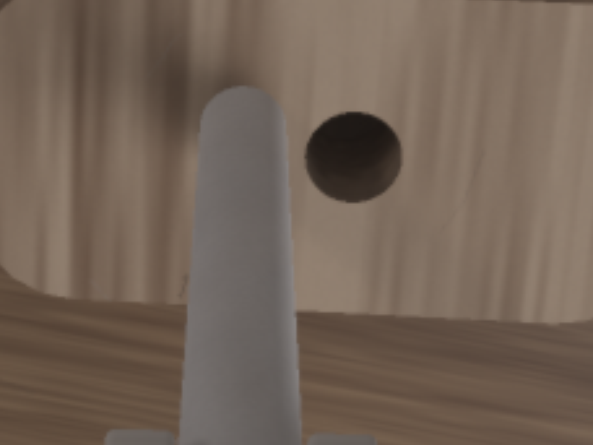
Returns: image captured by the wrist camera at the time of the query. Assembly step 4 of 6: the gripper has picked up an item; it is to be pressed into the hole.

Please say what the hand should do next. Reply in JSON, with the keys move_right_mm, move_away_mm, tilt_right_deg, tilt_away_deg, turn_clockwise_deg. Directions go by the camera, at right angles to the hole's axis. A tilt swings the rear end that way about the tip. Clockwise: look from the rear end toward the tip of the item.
{"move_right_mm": 12.5, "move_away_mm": 4.8, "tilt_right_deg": 0, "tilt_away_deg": 0, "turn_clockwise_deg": 0}

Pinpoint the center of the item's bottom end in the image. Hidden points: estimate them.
(243, 127)

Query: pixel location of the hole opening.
(353, 157)

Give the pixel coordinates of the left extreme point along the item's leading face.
(200, 130)

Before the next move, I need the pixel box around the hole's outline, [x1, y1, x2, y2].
[305, 111, 402, 202]

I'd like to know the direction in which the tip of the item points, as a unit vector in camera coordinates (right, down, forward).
[0.03, -0.38, 0.92]

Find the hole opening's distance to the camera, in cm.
23.1 cm

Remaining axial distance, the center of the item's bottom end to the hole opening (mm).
0 mm

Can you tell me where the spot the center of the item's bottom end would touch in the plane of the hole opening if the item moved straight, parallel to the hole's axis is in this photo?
(243, 126)

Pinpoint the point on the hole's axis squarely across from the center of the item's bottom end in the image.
(353, 158)
